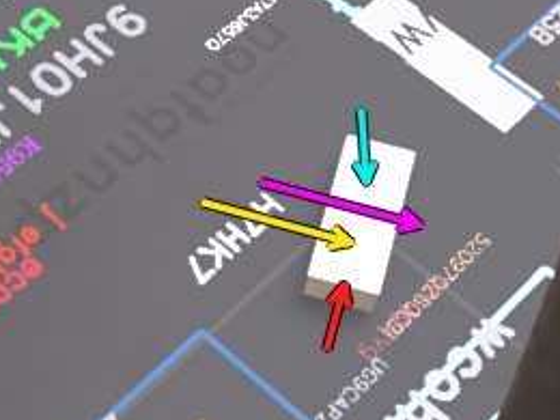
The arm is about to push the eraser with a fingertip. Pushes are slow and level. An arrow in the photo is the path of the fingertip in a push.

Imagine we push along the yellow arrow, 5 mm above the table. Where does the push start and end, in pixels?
From (203, 202) to (350, 242)

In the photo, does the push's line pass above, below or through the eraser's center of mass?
Below it

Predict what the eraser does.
It slides, and turns counterclockwise by about 25° (seen from above).
